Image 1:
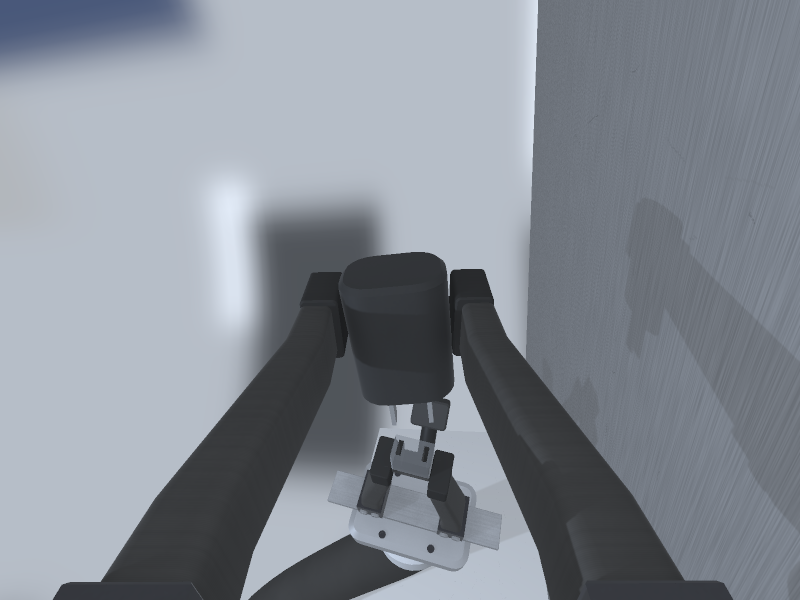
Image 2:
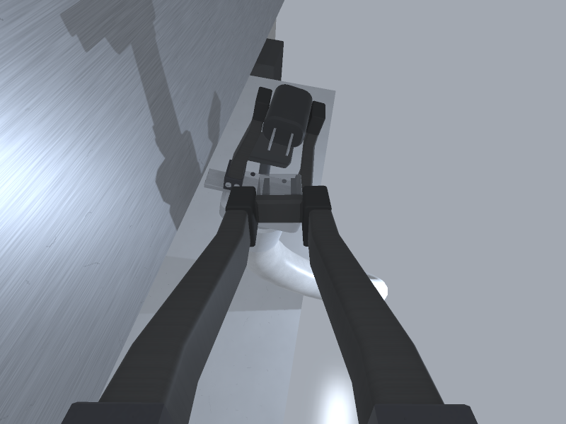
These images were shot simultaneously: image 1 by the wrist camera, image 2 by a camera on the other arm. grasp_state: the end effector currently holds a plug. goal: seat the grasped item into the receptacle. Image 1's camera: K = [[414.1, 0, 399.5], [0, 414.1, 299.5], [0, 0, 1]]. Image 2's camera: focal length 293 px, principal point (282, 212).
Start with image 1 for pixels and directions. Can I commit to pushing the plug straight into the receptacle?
Not yet. Swing the plug's rear end 5.1 deg to the right and 21.8 deg toward the viewer, pivoting on its tip. Roll it 15.5 deg clockwise, as seen from its rear end. Shift the plug 8.7 mm away from the viewer. Then slide it straight in.
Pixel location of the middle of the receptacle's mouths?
(412, 450)
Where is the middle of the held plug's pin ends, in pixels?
(412, 417)
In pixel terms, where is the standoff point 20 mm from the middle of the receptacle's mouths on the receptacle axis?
(412, 435)
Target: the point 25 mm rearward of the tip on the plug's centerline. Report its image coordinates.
(404, 361)
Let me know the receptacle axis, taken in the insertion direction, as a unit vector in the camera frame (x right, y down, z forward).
[0.03, 0.62, 0.79]
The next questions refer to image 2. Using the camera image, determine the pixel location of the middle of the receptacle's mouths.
(280, 184)
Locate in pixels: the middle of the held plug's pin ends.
(278, 150)
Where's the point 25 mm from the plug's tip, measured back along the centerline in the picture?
(285, 126)
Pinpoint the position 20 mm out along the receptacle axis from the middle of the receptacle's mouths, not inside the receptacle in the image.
(281, 166)
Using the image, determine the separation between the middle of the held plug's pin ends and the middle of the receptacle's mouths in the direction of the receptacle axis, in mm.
61.5
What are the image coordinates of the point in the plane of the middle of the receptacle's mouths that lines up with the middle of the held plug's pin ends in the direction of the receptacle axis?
(275, 199)
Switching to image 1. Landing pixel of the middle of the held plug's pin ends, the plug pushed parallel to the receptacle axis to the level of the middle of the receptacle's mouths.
(413, 469)
